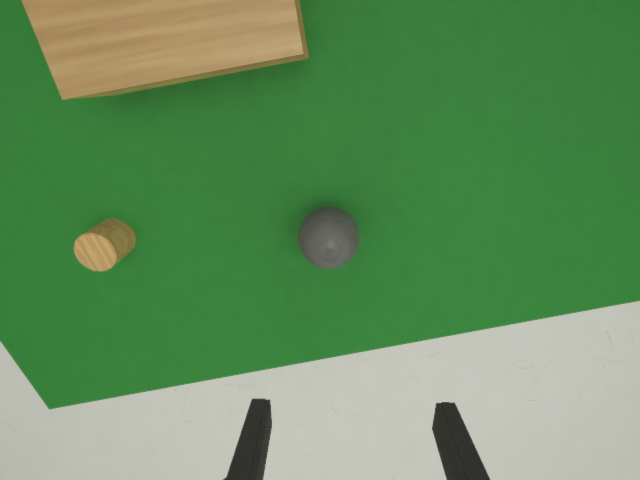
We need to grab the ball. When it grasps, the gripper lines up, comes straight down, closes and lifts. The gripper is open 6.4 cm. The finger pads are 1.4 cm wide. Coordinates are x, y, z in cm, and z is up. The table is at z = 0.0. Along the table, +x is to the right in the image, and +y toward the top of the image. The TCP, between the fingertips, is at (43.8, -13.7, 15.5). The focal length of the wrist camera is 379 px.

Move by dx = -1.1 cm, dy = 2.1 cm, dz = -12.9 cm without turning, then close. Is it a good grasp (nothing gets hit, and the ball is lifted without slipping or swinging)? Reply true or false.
true

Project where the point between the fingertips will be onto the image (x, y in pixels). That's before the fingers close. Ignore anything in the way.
(326, 238)

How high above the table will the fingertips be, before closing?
2.6 cm

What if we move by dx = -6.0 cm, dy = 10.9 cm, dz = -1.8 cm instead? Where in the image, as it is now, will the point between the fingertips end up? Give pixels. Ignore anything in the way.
(178, 119)

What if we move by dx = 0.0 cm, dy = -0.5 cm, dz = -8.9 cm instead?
(344, 301)
